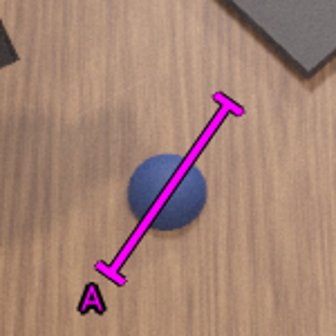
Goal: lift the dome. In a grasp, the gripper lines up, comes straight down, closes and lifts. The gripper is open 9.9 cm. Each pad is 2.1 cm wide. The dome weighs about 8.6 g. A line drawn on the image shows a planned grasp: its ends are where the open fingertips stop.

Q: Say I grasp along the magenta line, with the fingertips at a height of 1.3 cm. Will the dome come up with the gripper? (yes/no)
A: no
